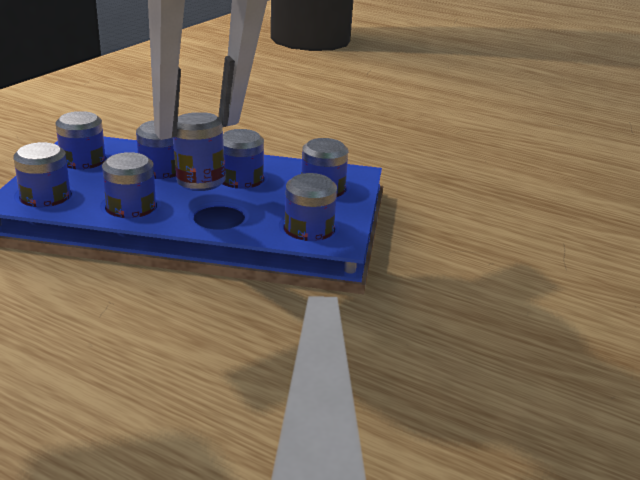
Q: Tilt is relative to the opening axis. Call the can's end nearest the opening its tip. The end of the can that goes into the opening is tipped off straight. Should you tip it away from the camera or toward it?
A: away
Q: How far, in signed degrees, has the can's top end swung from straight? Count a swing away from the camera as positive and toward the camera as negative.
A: +5°
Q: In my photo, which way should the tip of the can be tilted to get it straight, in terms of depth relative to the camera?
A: Away from the camera
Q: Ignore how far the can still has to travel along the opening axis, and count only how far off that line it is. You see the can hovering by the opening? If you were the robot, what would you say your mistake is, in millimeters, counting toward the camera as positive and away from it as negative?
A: -13.0 mm
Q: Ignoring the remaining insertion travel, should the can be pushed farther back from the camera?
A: No.
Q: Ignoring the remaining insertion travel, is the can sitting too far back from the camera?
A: Yes.
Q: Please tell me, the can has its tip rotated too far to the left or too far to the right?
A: Too far to the right.
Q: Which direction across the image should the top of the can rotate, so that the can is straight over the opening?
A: Right
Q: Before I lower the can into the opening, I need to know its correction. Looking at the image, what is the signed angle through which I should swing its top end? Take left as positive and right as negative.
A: -3°
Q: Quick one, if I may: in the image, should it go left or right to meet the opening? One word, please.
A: right
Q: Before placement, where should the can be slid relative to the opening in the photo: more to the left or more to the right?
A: It should be slid more to the right.
